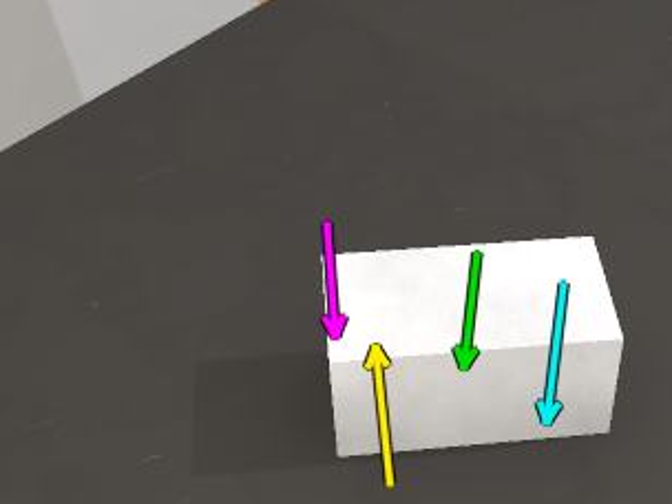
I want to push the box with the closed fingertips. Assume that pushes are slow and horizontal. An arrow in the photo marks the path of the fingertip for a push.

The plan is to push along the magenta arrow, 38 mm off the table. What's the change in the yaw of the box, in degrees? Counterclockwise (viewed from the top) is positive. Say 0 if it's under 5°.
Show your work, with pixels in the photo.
The push goes from [327, 224] to [335, 335].
In the photo, it goes mostly down.
The center of mass is at [467, 345]. Projected to the push's height, it's at [468, 307].
The push's line passes left of the center of mass.
Pushing down, left of the center of mass, turns it counterclockwise.
Answer: 36
